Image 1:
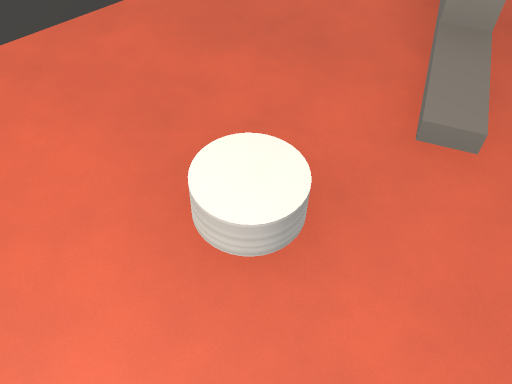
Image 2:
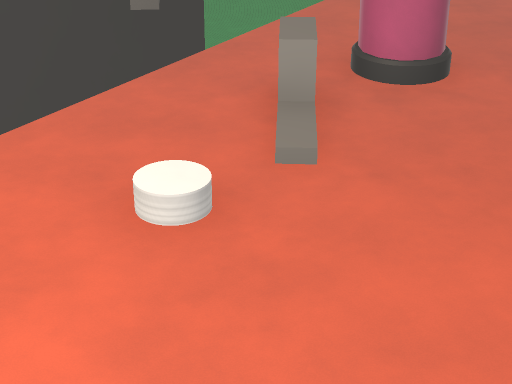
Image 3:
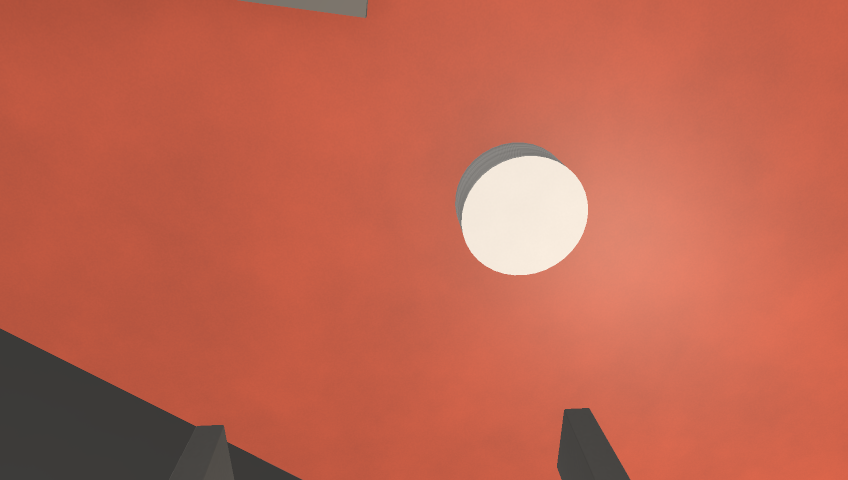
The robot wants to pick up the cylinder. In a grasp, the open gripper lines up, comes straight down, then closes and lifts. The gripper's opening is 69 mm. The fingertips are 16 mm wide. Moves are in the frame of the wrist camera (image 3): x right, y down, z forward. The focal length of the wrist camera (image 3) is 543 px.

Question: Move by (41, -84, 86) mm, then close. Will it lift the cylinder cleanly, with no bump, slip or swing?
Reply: No.

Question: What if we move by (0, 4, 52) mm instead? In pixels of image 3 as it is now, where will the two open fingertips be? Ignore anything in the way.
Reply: (291, 399) and (518, 389)

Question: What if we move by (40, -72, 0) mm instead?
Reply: (425, 102) and (749, 98)
